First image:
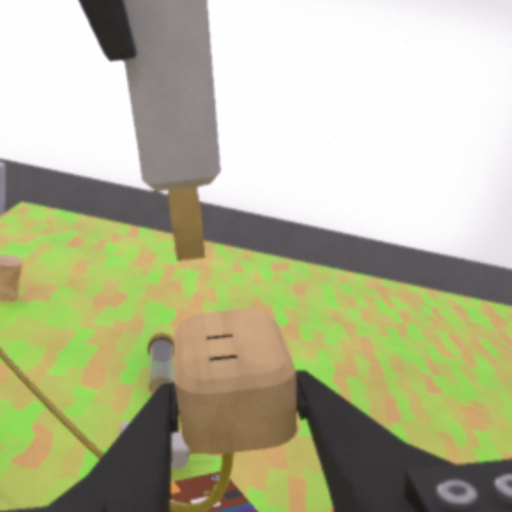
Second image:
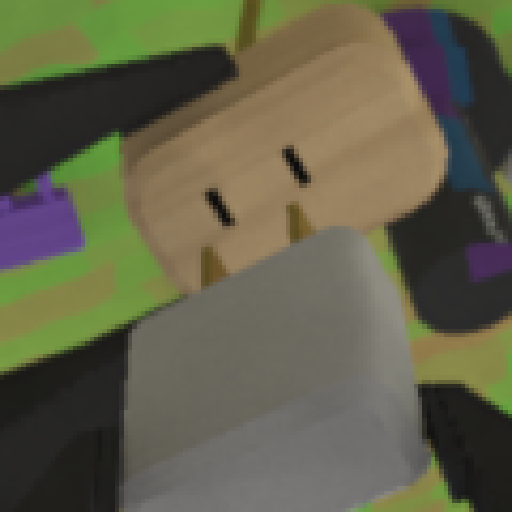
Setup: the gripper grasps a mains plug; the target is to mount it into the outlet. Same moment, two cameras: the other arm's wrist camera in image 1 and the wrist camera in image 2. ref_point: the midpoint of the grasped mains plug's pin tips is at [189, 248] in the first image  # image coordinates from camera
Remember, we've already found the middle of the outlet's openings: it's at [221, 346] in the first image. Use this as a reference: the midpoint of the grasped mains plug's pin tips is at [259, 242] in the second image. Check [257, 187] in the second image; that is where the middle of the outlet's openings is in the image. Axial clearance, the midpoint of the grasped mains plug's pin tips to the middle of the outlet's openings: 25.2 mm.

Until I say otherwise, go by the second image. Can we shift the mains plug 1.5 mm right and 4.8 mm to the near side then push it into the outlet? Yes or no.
No. That move goes the wrong way. Tilt the mains plug's back end 5 degrees right, pivoting on its tip. Shift the mains plug 1.5 mm right and 4.8 mm to the far side. Then slide it straight in.
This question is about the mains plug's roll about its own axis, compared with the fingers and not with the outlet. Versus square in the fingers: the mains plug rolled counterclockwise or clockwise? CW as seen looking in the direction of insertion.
Counterclockwise
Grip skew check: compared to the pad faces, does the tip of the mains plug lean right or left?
Right
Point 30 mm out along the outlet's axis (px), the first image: [209, 224]
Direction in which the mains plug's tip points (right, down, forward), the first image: [0.09, 0.81, 0.57]
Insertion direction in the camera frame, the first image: [0.09, 0.86, 0.50]
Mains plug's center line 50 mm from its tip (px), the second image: [273, 488]
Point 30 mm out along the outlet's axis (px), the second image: [283, 289]
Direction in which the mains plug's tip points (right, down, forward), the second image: [-0.01, -0.63, 0.78]
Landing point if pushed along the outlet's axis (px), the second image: [240, 160]
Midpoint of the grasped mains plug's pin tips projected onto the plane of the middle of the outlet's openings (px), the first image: [200, 349]
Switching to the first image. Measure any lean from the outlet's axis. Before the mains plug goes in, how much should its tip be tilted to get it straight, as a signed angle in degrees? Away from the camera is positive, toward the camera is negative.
-5°
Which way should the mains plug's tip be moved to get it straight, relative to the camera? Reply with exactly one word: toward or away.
toward
